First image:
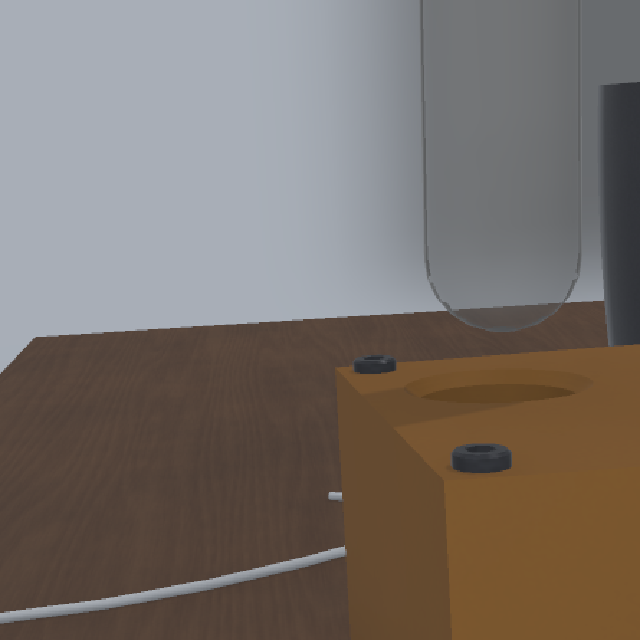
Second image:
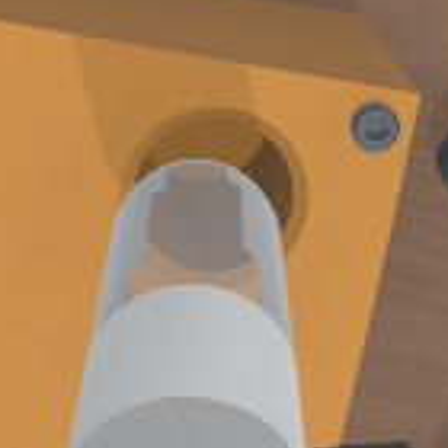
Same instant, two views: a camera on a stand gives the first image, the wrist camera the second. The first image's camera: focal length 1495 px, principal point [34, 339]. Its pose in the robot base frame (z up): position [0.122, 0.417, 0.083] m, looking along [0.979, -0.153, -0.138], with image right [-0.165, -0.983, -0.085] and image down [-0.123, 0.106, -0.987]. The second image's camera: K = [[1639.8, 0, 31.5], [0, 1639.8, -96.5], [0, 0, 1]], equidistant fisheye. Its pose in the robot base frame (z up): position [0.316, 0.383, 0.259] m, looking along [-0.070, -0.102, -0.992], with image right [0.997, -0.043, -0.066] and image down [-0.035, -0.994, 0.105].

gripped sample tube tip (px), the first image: [502, 329]
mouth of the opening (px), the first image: [496, 385]
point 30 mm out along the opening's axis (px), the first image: [488, 179]
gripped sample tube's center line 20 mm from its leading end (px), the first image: [501, 190]
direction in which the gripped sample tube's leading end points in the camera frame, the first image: [0.07, 0.98, 0.18]
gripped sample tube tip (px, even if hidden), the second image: [196, 218]
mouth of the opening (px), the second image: [214, 199]
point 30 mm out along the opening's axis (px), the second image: [224, 269]
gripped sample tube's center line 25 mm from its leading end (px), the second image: [194, 281]
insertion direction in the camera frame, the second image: [0.07, -0.11, 0.99]
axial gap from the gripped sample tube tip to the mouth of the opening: 8.6 mm
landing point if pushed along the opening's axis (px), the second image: [194, 200]
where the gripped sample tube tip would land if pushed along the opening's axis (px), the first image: [505, 387]

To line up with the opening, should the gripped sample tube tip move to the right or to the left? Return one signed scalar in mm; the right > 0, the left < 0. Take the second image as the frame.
2.6

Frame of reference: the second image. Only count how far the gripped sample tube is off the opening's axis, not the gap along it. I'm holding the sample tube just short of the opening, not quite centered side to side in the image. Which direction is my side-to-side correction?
Rightward.

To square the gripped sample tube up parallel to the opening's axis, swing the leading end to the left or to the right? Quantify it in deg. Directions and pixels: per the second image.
2 degrees left

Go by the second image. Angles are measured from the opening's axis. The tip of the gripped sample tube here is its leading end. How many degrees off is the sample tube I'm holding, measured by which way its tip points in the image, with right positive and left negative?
2°
